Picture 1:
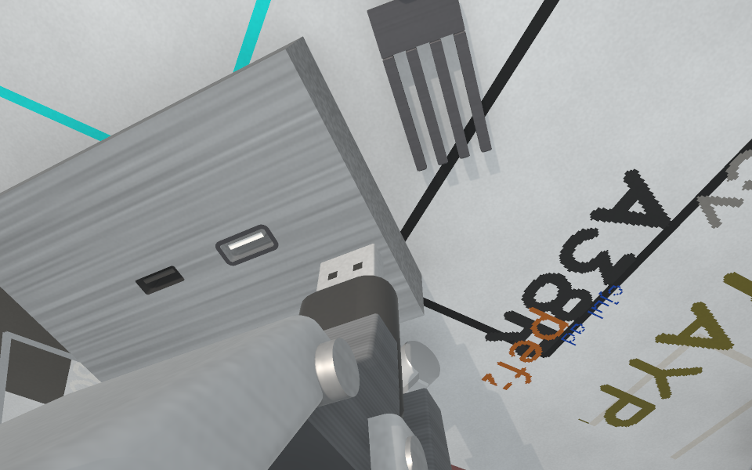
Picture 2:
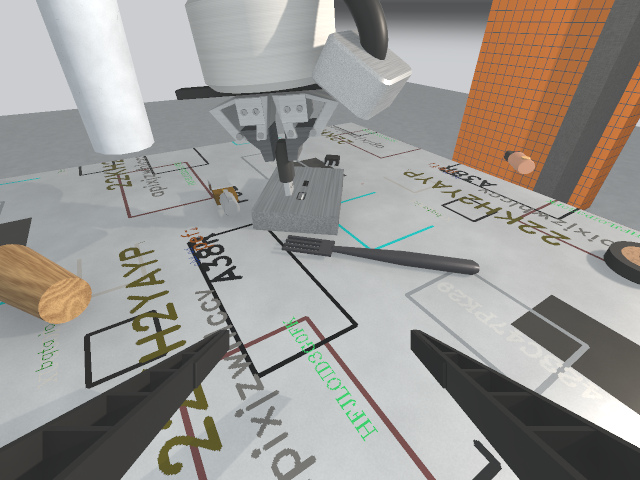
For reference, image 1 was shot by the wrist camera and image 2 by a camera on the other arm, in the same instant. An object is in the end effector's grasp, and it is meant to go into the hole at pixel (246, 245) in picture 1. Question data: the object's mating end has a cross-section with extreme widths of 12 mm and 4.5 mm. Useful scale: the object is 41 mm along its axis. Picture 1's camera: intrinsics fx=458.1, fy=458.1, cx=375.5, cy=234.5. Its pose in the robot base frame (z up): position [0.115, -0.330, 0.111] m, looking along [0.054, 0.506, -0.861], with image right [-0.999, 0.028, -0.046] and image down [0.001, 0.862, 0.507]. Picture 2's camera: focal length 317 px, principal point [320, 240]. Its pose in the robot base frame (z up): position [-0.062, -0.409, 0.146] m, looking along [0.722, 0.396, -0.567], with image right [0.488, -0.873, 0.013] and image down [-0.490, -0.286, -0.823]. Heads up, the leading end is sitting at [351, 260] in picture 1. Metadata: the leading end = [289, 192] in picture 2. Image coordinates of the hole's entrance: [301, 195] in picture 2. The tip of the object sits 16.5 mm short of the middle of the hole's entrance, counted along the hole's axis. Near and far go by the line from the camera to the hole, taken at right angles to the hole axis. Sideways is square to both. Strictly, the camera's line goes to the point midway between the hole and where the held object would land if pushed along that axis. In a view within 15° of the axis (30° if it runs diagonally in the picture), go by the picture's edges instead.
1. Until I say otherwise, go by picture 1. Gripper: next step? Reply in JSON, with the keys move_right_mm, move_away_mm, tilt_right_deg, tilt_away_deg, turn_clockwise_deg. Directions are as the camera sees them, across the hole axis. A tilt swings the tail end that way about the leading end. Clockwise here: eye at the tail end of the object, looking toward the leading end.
{"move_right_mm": -22.5, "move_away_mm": 17.1, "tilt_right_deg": -4, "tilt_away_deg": -4, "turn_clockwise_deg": 0}

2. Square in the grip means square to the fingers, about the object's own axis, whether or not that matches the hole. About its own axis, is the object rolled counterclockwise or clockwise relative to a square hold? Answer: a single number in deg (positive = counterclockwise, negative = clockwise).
0

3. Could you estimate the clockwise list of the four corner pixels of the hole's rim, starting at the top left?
[218, 246], [263, 227], [274, 245], [231, 262]

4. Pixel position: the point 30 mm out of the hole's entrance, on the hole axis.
[200, 330]

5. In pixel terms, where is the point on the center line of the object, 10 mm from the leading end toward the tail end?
[349, 294]

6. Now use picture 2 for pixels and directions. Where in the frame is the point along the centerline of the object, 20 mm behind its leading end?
[286, 168]

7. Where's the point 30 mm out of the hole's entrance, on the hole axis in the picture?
[300, 163]

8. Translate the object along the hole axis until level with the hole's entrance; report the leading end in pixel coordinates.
[290, 210]

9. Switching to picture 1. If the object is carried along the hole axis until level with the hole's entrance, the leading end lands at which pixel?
[358, 221]

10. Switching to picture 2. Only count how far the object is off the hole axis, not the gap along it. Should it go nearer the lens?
No

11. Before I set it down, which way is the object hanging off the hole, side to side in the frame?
Left
